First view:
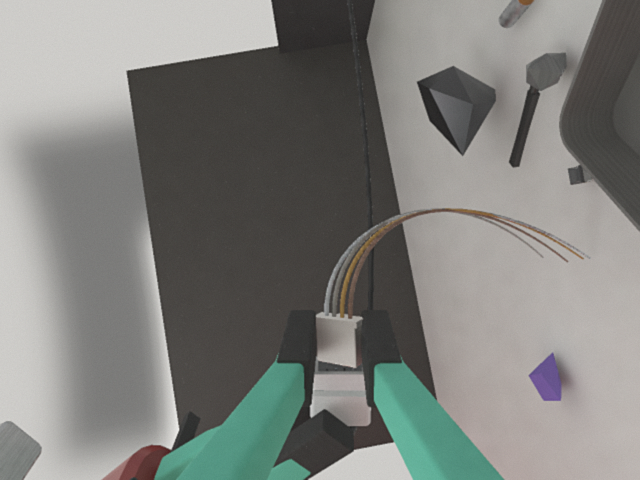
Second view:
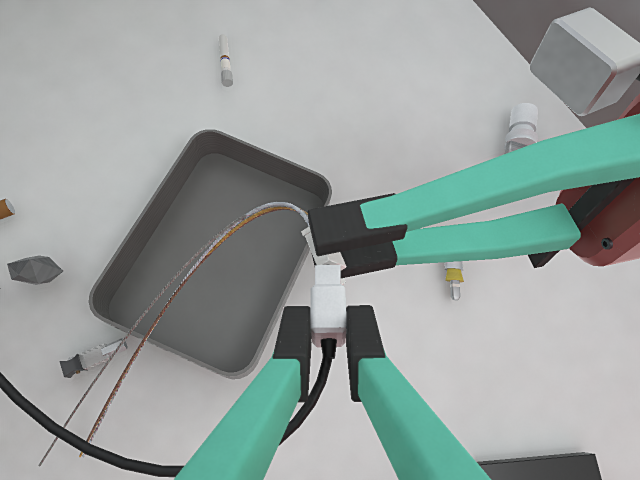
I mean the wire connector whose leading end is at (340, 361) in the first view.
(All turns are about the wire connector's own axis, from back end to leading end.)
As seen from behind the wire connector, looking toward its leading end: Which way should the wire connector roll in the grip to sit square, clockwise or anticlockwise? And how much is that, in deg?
29.6 deg anticlockwise
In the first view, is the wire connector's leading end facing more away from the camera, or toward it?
Away
